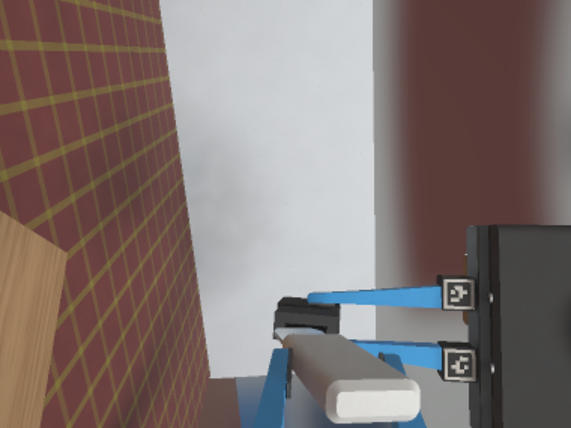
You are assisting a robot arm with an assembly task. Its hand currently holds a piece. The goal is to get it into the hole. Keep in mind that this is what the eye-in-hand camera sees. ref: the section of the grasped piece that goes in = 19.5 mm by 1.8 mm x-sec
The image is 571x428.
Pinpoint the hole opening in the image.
(305, 328)

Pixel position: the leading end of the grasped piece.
(293, 329)

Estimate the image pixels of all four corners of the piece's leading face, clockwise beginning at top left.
(276, 328), (310, 328), (310, 330), (276, 330)

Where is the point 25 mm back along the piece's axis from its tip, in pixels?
(307, 341)

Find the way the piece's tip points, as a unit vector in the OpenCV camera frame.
[-0.20, 0.10, 0.97]

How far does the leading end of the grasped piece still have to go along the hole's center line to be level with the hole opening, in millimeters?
Hard to tell when looking along the axis: about 12 to 36 mm. A look from the side would help.

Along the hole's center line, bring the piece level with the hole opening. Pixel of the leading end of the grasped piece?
(299, 317)

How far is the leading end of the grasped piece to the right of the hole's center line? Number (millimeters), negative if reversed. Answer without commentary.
-2.6

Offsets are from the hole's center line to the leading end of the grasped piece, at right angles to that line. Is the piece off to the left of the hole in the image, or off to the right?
It's off to the left.

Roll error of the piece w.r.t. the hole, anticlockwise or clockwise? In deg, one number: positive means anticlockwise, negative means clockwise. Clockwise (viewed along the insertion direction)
2

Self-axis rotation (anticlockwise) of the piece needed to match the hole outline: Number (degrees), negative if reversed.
-2

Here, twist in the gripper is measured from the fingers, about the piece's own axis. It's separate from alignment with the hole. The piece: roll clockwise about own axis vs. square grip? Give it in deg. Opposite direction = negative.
0

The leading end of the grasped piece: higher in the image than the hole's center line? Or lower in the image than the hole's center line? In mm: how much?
higher, 5.2 mm

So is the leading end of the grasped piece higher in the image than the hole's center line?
yes

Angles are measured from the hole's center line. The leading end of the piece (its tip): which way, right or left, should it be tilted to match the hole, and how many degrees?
Right, 17°
